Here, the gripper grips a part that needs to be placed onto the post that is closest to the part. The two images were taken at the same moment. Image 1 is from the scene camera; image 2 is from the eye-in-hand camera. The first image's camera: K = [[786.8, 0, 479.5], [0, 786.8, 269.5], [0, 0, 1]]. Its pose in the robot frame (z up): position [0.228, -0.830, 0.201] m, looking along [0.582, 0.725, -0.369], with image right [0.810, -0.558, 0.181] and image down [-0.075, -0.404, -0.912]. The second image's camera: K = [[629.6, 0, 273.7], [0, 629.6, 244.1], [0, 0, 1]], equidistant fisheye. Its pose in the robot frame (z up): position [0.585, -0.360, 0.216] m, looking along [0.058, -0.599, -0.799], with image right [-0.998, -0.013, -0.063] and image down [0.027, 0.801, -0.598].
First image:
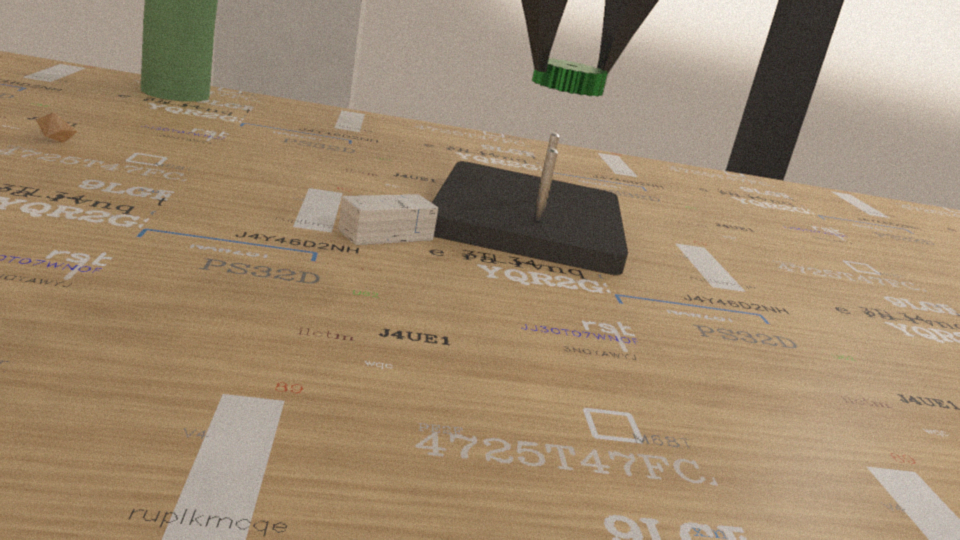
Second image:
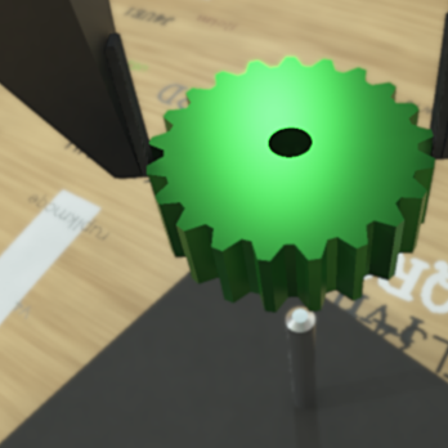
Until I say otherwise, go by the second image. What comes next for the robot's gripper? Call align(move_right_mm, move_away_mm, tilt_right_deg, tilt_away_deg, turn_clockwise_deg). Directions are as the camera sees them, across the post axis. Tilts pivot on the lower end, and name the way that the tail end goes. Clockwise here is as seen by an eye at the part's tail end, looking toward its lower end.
align(0.0, 0.0, 0, 0, 0)
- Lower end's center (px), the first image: (567, 87)
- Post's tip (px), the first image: (553, 149)
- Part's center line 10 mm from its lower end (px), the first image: (570, 72)
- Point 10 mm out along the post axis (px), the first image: (556, 134)
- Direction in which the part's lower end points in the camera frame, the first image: [-0.18, 0.91, 0.37]
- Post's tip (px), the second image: (300, 315)
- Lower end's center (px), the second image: (293, 199)
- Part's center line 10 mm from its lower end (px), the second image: (291, 161)
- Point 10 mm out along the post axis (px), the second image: (298, 293)
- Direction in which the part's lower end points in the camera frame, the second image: [0.06, 0.60, 0.80]
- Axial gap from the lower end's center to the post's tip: 42.2 mm
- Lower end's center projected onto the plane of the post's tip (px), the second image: (300, 315)
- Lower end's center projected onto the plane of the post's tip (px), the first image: (553, 149)
